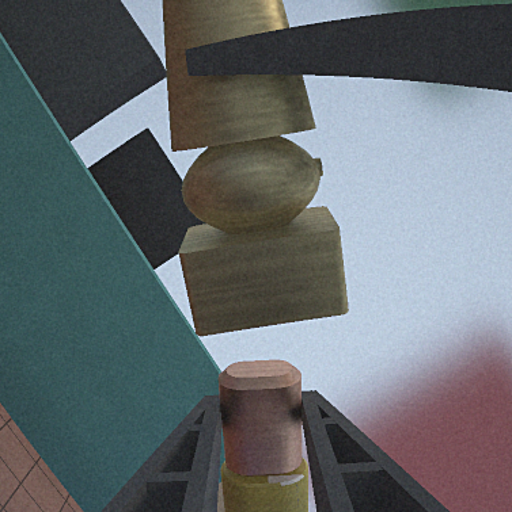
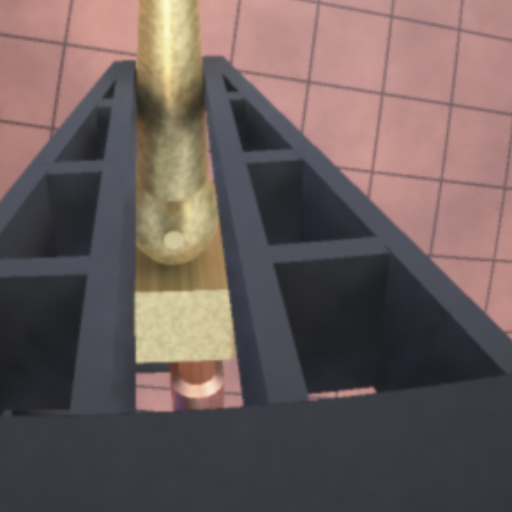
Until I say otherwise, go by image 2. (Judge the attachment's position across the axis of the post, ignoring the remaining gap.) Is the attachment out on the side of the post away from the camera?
No
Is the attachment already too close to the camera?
Yes
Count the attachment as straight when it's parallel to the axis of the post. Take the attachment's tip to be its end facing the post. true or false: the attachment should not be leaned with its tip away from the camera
false
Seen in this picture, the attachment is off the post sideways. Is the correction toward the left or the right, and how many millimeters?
Toward the right, 4.1 mm
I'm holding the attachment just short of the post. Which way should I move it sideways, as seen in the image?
Right.
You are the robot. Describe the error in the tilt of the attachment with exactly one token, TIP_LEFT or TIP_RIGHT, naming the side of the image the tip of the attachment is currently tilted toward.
TIP_LEFT
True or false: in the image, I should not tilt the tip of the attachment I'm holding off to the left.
True
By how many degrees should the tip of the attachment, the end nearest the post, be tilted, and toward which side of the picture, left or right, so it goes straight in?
2° to the right
